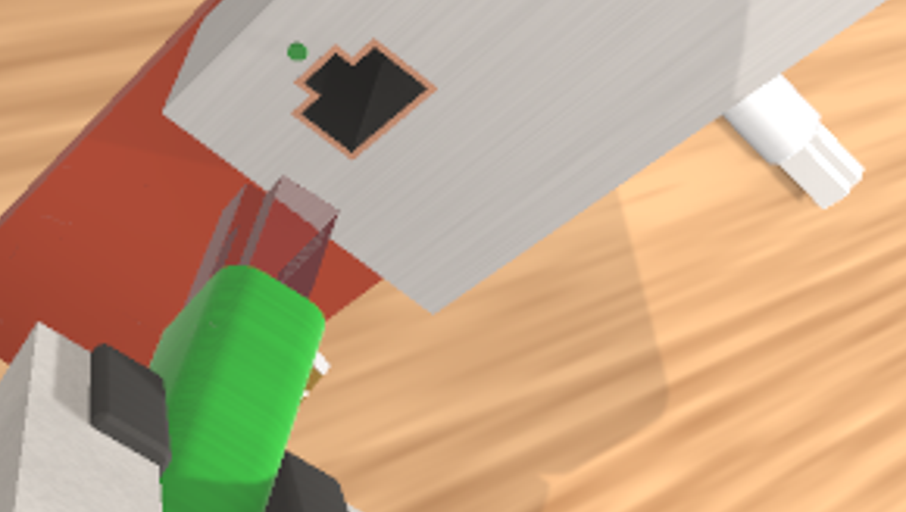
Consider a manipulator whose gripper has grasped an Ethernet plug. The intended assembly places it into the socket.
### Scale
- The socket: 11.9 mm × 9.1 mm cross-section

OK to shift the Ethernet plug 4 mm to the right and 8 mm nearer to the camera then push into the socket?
No. Twist the Ethernet plug 6° clockwise, as seen from its rear end. Then make that move, and guide it straight in.
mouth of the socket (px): (362, 101)
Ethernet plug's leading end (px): (281, 224)
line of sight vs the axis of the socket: 40°
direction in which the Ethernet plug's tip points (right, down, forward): [0.31, -0.74, 0.59]
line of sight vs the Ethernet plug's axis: 44°
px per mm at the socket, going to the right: 10.0
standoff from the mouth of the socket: 12 mm
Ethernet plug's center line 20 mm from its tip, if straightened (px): (230, 366)
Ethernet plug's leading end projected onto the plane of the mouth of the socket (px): (309, 146)
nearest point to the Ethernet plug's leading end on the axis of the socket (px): (336, 179)
